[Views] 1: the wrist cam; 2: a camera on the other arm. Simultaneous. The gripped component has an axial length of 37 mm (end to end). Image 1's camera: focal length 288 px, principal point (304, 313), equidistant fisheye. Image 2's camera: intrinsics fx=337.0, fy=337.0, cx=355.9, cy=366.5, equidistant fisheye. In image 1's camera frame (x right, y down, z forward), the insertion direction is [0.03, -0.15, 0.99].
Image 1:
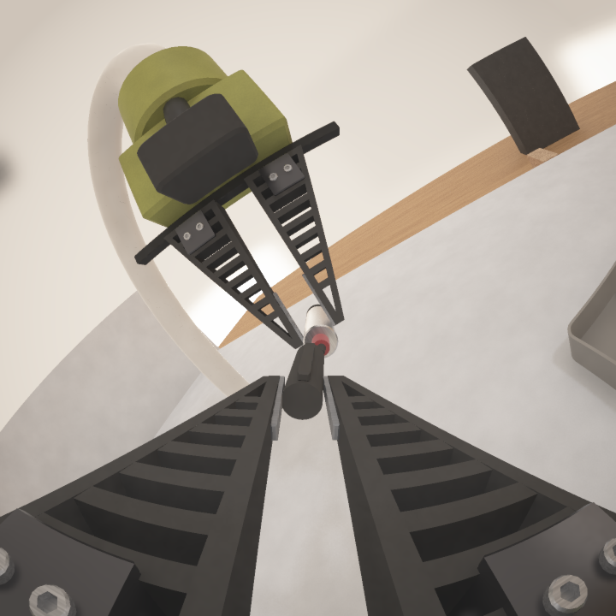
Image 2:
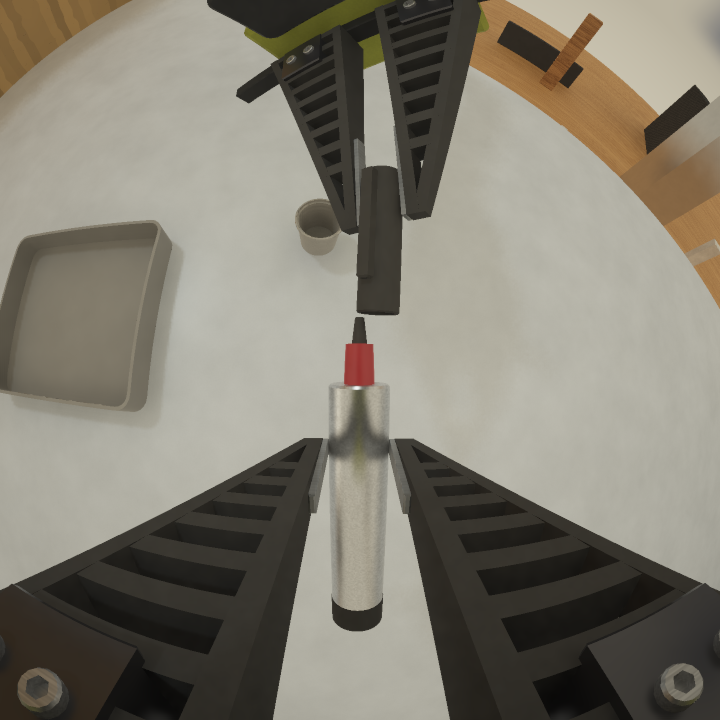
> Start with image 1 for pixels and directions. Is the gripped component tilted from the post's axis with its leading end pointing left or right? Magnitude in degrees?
3° right
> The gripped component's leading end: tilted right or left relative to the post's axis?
Right
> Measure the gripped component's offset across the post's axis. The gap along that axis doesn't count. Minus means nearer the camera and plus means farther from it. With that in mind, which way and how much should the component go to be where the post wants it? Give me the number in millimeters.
-1.2 mm
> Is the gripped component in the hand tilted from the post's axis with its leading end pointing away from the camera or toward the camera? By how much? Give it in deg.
0°
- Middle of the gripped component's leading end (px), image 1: (310, 356)
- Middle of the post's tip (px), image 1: (321, 352)
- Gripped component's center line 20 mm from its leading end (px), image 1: (306, 376)
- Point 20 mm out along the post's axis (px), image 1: (323, 371)
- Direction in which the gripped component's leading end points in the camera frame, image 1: [0.07, -0.16, 0.98]
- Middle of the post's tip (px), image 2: (359, 317)
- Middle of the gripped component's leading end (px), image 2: (377, 313)
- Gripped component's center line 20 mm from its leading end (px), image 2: (381, 234)
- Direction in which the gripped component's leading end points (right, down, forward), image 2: [-0.05, 1.00, 0.06]
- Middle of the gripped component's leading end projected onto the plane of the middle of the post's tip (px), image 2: (377, 317)
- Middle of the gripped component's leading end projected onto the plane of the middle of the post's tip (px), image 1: (310, 356)
